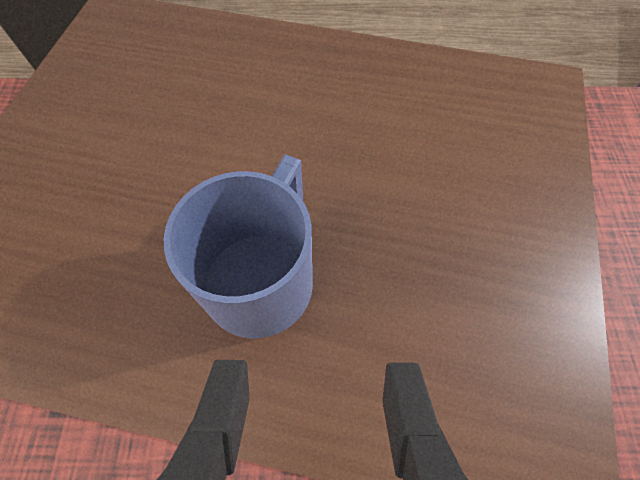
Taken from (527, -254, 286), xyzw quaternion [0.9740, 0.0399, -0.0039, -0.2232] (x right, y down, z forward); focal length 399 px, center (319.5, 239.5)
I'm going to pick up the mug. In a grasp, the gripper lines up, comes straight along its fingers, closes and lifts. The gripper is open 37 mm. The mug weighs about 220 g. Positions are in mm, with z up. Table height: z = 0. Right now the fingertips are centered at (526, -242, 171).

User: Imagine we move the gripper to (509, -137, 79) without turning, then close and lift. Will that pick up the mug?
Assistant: Yes

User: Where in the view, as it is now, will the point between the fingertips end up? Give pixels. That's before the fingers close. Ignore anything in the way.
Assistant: (303, 211)

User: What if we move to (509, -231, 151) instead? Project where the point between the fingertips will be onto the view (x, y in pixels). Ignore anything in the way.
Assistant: (268, 351)

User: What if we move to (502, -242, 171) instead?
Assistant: (230, 374)

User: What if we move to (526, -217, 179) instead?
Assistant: (323, 285)

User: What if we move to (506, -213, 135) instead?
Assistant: (272, 308)

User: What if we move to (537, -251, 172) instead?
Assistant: (356, 423)

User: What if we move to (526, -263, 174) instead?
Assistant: (308, 474)

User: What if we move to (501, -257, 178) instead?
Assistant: (211, 433)

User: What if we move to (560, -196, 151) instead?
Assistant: (419, 264)
